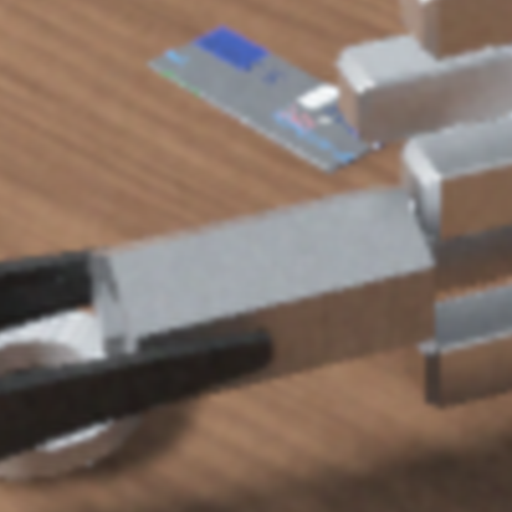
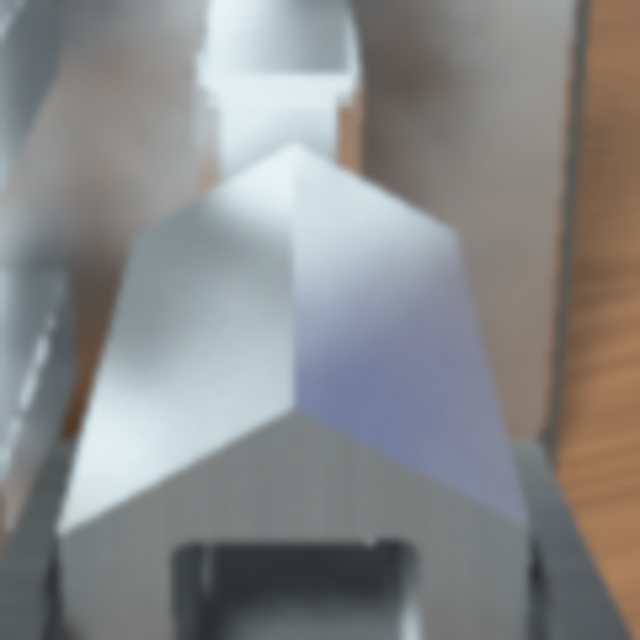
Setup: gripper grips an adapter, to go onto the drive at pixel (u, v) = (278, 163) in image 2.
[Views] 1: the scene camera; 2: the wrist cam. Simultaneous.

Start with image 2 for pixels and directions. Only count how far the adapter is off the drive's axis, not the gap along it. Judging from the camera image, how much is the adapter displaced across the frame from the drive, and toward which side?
2 mm toward the right
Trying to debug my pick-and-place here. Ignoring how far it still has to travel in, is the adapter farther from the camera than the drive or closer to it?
Farther
